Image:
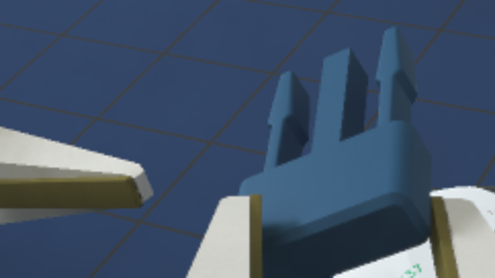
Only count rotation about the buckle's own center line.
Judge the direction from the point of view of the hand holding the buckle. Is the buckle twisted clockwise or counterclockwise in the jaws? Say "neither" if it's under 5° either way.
Counterclockwise
